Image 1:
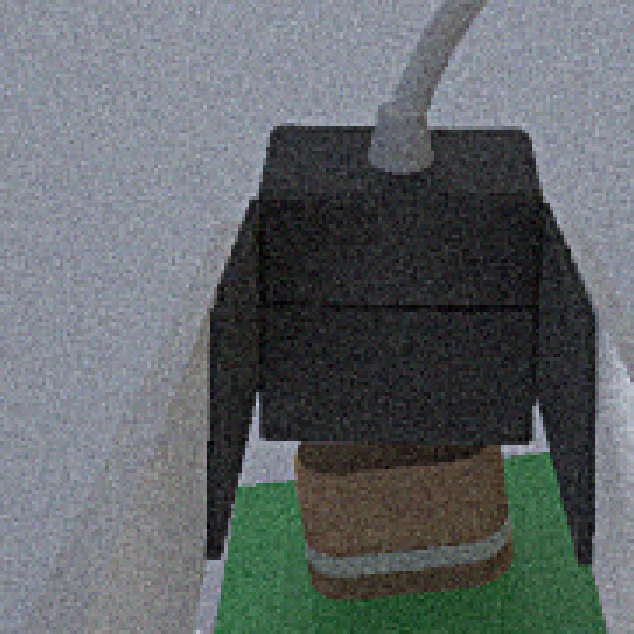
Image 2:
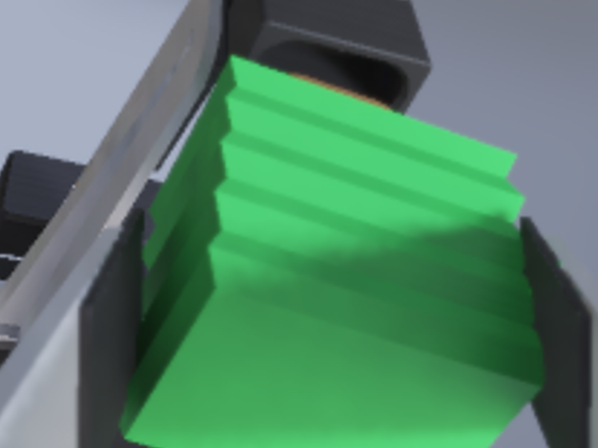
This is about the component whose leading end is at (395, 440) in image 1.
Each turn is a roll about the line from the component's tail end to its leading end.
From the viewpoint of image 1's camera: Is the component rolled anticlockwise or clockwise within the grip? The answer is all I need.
Anticlockwise

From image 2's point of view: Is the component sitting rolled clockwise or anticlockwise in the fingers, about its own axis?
Clockwise

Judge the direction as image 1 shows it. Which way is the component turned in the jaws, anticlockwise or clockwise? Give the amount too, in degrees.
Anticlockwise, 23 degrees

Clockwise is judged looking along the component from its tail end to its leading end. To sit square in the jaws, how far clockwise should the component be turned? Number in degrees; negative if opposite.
-23

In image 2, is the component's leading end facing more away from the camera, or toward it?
Away
